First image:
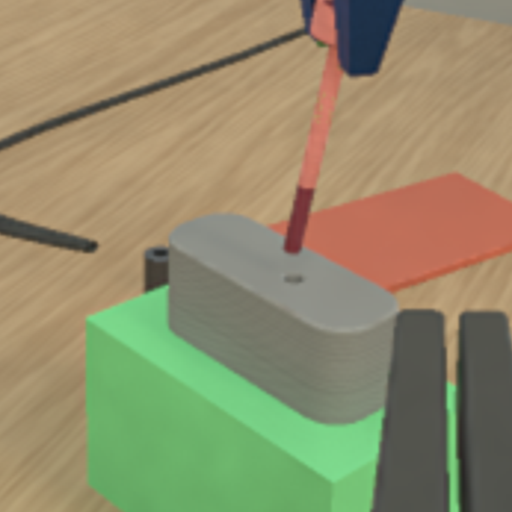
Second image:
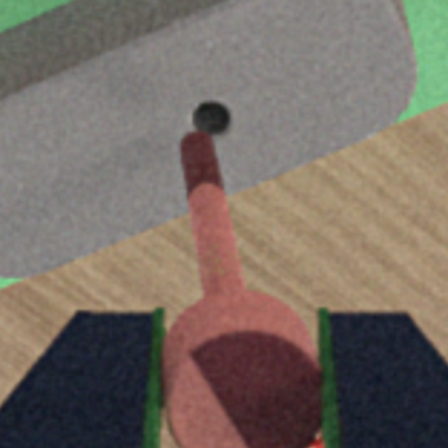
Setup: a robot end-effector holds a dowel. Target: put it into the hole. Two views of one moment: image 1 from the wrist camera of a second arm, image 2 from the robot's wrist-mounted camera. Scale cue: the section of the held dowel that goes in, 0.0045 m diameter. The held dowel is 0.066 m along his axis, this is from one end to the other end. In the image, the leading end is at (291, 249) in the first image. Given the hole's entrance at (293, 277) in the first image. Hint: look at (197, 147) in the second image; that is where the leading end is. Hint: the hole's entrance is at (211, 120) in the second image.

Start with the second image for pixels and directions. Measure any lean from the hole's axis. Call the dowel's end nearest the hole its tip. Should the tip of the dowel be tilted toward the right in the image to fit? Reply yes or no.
yes
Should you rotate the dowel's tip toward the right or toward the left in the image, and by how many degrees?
Toward the right, 5°
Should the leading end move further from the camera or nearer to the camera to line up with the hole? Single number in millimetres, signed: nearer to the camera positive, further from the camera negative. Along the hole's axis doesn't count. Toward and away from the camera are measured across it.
0
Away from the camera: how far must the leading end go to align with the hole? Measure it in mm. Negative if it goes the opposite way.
0
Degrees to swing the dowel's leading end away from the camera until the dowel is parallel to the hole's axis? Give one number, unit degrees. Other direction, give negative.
-8
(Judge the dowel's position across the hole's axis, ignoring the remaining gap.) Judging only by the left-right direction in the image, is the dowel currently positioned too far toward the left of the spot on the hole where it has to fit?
Yes
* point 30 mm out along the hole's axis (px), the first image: (299, 167)
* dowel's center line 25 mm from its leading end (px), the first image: (312, 160)
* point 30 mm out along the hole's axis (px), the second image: (206, 239)
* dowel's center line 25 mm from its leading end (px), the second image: (211, 224)
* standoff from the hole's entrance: 7 mm
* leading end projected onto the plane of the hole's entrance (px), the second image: (198, 122)
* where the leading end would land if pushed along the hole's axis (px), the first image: (290, 274)
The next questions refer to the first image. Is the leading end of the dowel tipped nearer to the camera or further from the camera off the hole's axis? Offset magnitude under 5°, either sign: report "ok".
ok
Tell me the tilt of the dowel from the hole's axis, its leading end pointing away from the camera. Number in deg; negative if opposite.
3
